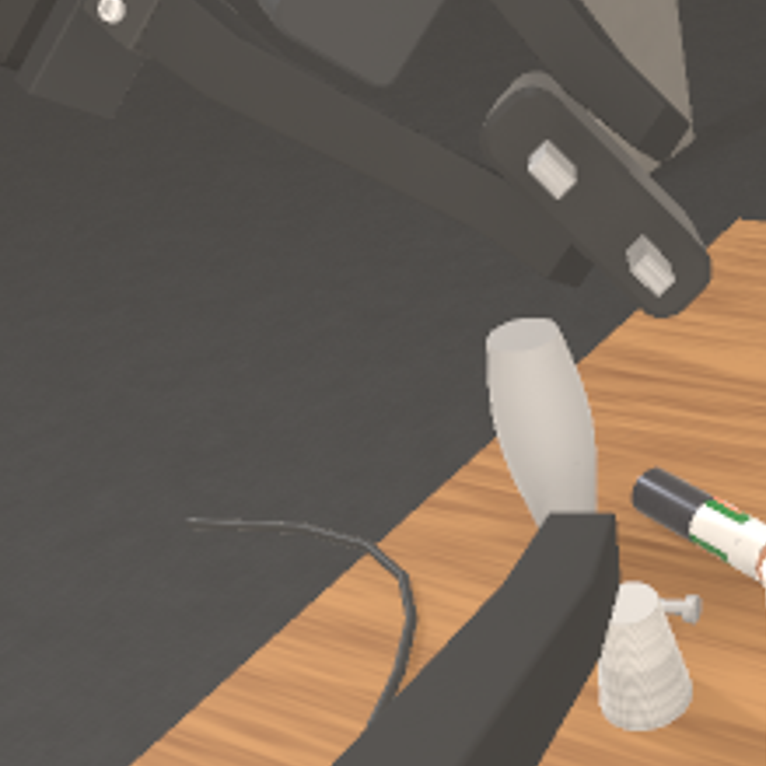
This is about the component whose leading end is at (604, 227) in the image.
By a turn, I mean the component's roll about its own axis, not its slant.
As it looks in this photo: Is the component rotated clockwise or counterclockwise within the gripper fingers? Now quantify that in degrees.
10° clockwise
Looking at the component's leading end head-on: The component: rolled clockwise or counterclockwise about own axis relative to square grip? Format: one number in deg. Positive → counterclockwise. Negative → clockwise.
-10
